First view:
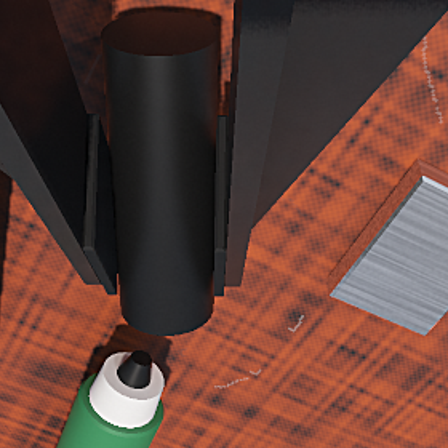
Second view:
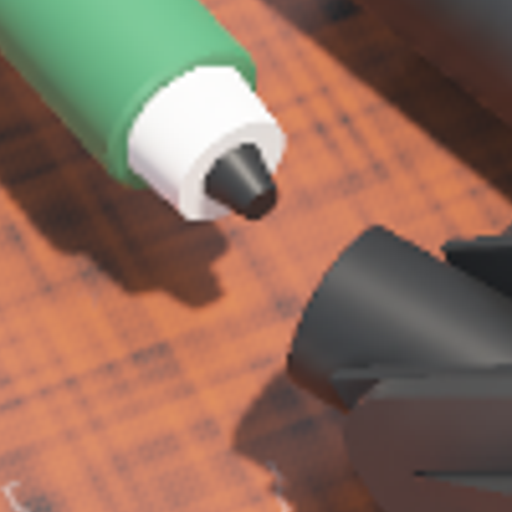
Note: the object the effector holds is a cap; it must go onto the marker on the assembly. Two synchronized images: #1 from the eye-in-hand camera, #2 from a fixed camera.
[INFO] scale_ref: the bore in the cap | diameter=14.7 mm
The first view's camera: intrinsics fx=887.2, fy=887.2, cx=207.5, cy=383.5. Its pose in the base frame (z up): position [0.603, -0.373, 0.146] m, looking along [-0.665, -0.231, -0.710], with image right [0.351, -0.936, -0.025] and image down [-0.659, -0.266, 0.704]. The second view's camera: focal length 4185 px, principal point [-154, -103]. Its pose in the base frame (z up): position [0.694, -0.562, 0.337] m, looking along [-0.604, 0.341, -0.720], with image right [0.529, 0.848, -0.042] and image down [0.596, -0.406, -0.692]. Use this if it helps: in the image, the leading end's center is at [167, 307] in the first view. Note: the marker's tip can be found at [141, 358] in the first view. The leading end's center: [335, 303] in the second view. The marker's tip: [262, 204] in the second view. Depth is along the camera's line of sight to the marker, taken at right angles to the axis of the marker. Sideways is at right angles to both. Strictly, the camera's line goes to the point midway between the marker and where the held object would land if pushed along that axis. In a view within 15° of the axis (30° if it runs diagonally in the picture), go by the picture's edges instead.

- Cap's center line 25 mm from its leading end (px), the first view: [164, 189]
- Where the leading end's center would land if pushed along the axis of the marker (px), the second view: [255, 215]

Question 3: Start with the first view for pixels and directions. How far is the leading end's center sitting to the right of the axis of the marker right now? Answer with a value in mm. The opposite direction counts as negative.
0.6

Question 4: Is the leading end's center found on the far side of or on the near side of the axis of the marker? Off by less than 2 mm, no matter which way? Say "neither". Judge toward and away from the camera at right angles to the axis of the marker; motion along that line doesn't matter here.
neither

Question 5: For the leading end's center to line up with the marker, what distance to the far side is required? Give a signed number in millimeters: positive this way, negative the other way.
-1.2
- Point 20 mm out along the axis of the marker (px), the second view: [386, 339]
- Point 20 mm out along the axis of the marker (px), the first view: [174, 283]
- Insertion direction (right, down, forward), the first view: [-0.35, 0.66, 0.67]

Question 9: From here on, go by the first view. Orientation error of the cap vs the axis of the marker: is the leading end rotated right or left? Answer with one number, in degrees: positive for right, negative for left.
20

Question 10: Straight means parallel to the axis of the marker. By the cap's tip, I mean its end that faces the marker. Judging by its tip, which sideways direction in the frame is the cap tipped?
Right
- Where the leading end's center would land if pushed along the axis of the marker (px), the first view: [146, 355]
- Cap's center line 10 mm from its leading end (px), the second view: [423, 354]
